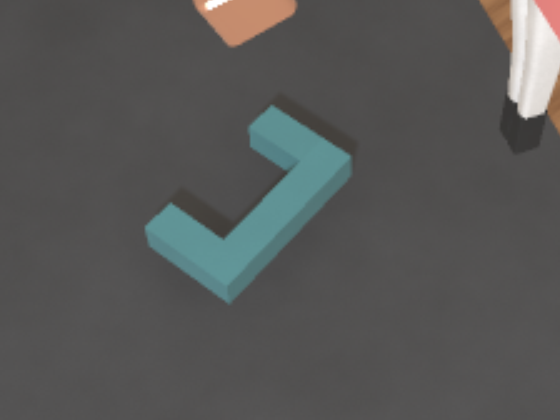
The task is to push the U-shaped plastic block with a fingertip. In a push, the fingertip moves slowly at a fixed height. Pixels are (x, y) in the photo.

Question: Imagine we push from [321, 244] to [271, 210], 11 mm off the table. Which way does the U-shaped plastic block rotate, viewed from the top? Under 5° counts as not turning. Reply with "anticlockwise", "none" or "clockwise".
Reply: none
